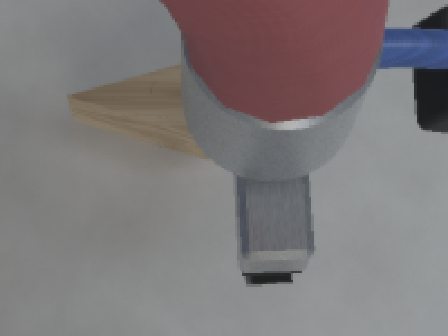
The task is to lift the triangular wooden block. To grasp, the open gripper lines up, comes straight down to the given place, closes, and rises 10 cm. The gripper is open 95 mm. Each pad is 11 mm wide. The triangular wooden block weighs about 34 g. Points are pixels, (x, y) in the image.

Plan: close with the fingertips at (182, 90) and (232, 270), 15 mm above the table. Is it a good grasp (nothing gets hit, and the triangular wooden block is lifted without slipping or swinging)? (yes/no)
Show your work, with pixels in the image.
Way in: a finger hits the triangular wooden block at (169, 76).
Answer: no
